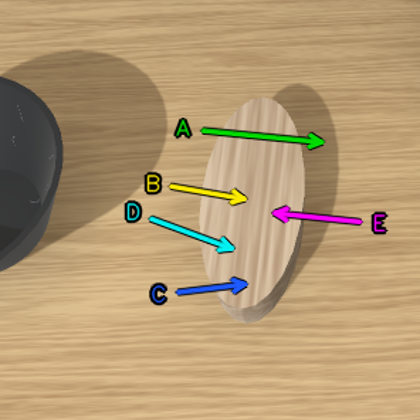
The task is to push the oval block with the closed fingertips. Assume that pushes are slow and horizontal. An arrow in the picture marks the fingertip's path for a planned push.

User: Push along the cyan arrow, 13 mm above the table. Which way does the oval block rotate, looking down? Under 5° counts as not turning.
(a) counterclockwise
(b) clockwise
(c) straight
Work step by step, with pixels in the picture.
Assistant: The push goes from (151, 218) to (231, 248).
In the picture, it goes mostly right.
The center of mass is at (255, 204).
The push's line passes below the center of mass.
Pushing right, below the center of mass, turns it counterclockwise.
Answer: a
